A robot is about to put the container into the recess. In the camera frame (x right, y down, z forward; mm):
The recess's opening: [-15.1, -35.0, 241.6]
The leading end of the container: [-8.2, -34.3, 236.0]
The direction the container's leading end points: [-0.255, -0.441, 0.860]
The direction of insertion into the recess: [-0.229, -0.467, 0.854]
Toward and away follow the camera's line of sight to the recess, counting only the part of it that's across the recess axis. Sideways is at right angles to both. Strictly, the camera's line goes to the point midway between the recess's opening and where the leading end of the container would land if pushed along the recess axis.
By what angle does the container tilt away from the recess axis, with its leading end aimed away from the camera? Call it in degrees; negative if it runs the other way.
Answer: 0.7
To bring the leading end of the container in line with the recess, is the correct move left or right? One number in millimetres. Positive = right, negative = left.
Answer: -5.8
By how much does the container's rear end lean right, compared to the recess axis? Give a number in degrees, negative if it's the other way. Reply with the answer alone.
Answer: 2.0
